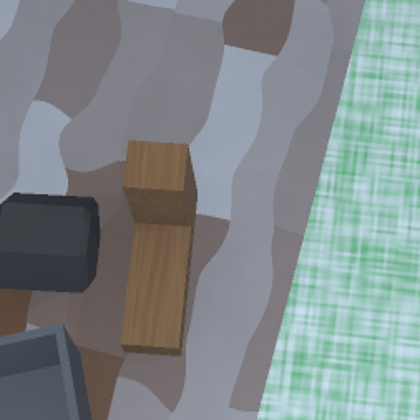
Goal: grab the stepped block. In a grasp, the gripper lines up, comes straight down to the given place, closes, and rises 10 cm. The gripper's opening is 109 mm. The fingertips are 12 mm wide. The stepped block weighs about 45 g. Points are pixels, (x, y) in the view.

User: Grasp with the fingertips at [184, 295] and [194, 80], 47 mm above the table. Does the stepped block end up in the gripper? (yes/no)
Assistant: yes
